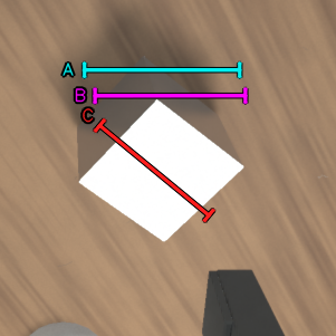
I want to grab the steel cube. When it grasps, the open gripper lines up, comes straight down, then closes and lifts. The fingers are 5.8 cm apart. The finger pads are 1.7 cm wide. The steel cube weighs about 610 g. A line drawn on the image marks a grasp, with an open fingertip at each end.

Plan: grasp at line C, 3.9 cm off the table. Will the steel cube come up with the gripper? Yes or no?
Yes
